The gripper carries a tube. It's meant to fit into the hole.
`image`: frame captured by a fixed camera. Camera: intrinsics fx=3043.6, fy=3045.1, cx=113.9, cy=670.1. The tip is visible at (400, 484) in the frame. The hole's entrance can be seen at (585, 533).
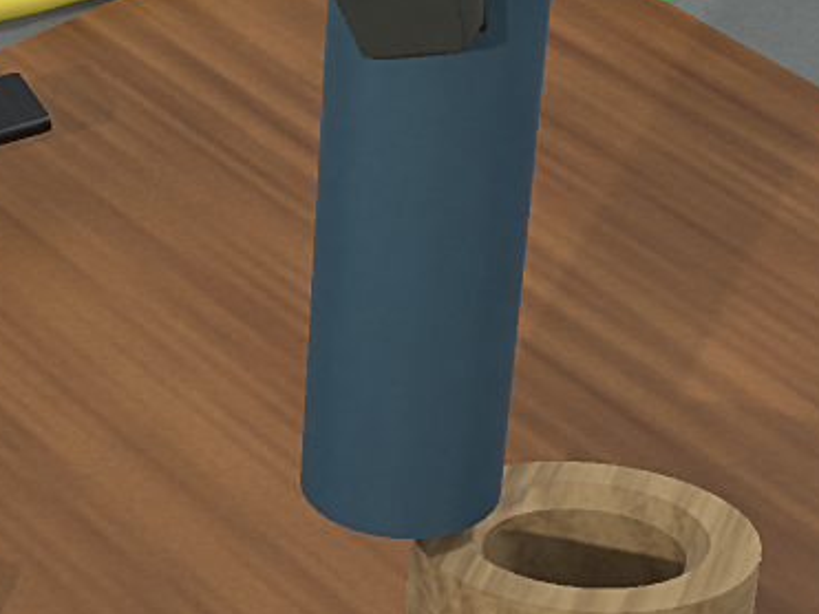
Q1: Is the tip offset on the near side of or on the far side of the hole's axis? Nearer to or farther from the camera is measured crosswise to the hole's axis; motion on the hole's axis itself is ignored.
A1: Far side
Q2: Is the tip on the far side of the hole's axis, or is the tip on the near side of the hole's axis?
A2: Far side
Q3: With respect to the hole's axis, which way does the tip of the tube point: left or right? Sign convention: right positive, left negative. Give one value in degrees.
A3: -1
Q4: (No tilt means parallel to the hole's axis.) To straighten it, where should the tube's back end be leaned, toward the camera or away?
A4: It should be leaned away from the camera.
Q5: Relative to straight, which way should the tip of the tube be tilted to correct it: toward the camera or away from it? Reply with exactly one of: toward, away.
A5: toward
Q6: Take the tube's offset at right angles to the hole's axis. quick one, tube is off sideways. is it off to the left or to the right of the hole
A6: to the left
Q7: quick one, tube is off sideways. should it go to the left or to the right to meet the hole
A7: to the right
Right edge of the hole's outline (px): (688, 540)
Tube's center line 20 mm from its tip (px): (416, 279)
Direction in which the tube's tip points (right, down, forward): [-0.01, 0.81, 0.58]
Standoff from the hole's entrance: 2.7 mm
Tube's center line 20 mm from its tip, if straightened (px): (413, 267)
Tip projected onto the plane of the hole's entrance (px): (398, 512)
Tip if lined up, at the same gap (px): (588, 504)
